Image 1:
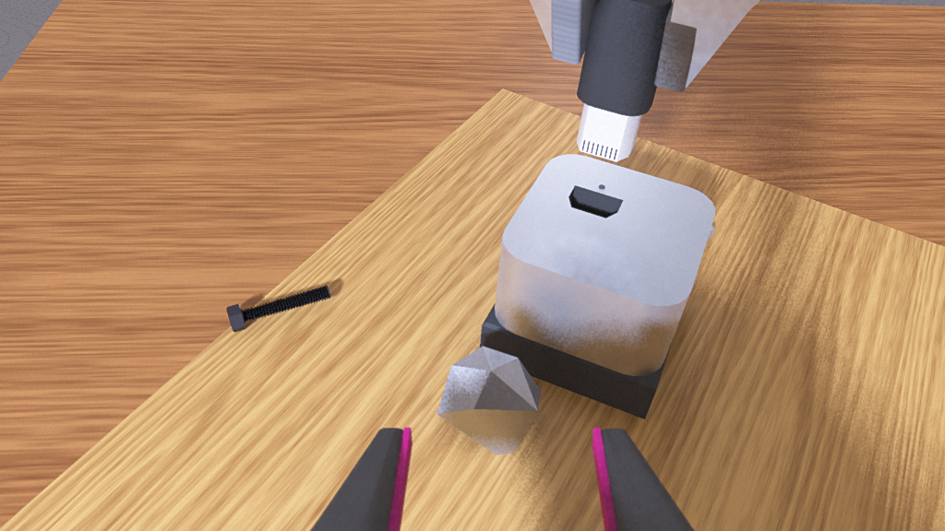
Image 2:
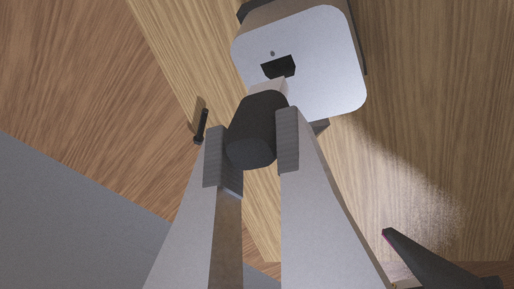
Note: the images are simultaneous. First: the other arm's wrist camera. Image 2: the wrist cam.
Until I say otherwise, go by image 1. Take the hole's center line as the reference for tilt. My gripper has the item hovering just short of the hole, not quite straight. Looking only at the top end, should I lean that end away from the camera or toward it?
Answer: Toward the camera.
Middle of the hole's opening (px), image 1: x=593, y=202
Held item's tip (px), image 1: x=602, y=148
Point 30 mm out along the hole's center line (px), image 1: x=612, y=117
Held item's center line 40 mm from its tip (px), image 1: x=635, y=7
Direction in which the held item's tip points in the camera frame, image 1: [-0.10, 0.76, 0.64]
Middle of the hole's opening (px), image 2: x=279, y=69
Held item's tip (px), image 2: x=271, y=91
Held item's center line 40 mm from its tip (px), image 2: x=251, y=148
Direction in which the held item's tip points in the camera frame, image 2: [0.20, -0.60, 0.77]
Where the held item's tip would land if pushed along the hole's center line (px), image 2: x=277, y=68
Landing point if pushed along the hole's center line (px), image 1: x=591, y=200
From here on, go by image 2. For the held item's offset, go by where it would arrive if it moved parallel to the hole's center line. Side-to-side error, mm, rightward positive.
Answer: -1 mm
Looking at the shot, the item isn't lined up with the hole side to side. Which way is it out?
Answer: Left
